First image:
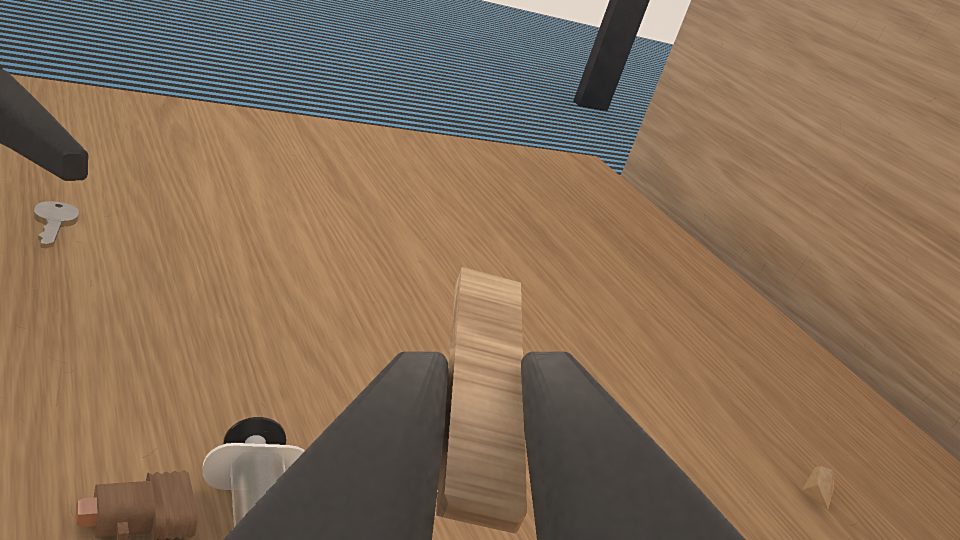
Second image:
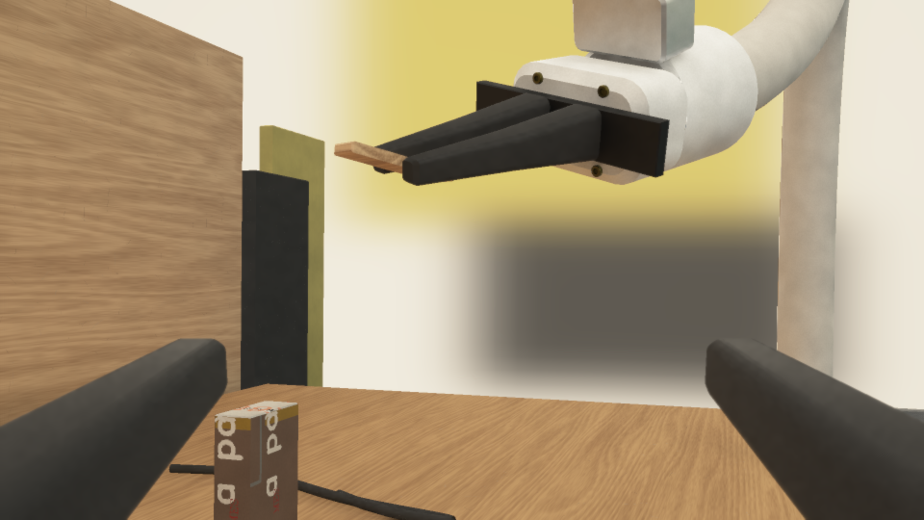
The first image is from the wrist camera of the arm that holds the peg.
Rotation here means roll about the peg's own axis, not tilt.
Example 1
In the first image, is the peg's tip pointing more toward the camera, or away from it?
Away

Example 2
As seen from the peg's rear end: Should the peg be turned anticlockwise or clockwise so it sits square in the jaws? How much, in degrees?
17 degrees anticlockwise

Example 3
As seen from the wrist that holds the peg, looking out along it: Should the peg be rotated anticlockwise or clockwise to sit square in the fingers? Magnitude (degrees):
17 degrees anticlockwise

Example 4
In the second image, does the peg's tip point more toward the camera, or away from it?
Toward
